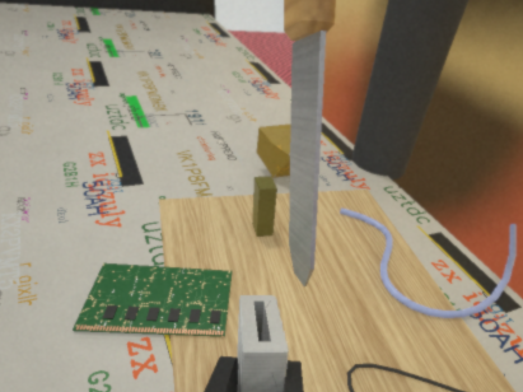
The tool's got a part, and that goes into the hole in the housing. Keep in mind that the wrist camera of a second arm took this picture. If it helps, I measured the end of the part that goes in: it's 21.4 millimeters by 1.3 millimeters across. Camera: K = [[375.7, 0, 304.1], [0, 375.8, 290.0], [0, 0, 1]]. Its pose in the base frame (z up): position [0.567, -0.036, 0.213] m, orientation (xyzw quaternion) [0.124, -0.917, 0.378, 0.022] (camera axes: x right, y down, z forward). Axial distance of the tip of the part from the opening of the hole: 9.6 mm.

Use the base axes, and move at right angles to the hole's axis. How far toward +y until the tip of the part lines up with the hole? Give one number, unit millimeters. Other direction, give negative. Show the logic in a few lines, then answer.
Move to the right ≈ -10.5 mm, along [-0.98, -0.18, 0.02]
Move away from the viewer ≈ -10.3 mm, along [0.17, -0.92, -0.34]
y: -10.5 × -0.18 + -10.3 × -0.92 = 11.4 mm
Final answer: 11.4
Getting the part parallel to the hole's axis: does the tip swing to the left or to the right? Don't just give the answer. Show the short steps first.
Tip at (299, 279)
50 mm back along its center line: (305, 101)
If it were straight, that would be at (320, 103)
The difference has a component of 15.4 px to the left
At about 3.91 px/mm, that's 15.4 / 3.91 = 3.9 mm
Its back end leans asin(3.9 / 50) = 4° that way, so its tip points to the right
Final answer: Left
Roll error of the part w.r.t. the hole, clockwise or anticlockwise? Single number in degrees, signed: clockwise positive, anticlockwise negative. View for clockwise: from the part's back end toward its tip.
-8
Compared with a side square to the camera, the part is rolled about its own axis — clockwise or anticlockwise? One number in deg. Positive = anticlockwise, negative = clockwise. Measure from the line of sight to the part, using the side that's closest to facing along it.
18
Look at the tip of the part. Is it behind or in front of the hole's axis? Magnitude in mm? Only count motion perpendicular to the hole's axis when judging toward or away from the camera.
Behind, 10.3 mm
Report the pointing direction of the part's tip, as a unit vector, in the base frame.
[-0.16, 0.31, -0.94]
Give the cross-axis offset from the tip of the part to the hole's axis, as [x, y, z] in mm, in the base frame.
[8.6, 11.4, 3.3]
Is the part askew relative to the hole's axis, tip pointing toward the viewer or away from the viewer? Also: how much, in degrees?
Away, 1°
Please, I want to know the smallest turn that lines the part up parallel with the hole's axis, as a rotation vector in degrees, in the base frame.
[1, -4, -2]
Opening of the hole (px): (261, 319)
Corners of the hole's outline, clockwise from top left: (253, 300), (264, 300), (271, 341), (258, 341)
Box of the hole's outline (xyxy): [253, 300, 271, 341]
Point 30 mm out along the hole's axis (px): (268, 221)
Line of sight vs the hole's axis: 59°
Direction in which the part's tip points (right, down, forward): [-0.03, 0.90, 0.44]
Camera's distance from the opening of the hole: 11.3 cm
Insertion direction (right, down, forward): [-0.11, 0.89, 0.43]
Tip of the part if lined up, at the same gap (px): (263, 290)
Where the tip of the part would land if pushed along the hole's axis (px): (296, 306)
